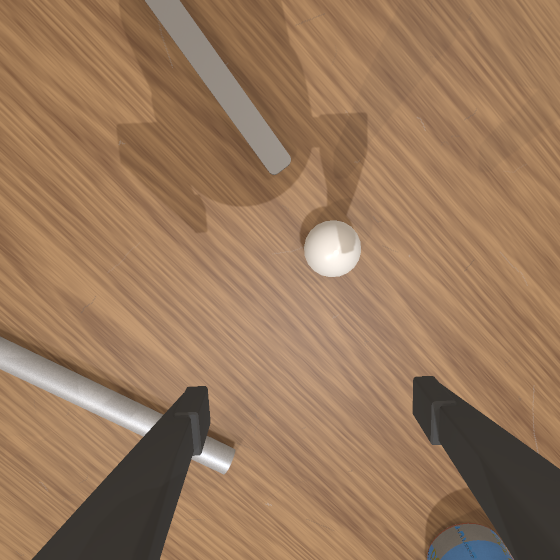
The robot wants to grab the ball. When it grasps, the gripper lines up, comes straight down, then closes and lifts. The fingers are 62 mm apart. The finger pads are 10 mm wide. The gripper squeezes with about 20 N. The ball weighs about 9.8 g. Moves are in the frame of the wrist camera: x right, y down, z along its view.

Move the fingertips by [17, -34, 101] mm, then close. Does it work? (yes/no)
no
